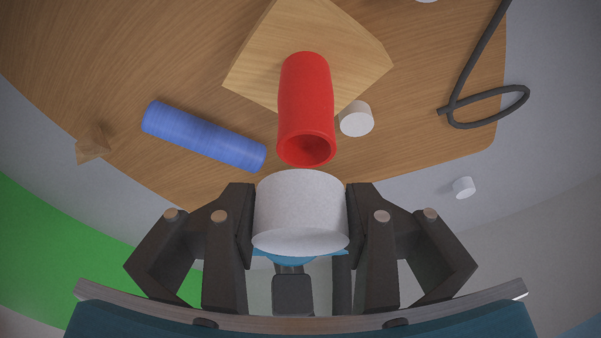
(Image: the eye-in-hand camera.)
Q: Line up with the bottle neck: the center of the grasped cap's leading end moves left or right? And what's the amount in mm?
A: 2.2 mm right
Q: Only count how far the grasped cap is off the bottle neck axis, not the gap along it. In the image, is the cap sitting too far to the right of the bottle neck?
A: No
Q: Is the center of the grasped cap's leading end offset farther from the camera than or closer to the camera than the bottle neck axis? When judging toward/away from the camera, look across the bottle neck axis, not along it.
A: Closer
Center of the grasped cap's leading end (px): (300, 193)
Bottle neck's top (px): (306, 151)
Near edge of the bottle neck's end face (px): (306, 131)
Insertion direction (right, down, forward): [0.01, -0.82, 0.57]
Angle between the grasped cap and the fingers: 20°
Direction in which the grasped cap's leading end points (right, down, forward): [0.00, -0.82, 0.57]
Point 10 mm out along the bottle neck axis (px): (306, 172)
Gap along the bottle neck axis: 20.0 mm
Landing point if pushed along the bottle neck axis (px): (300, 148)
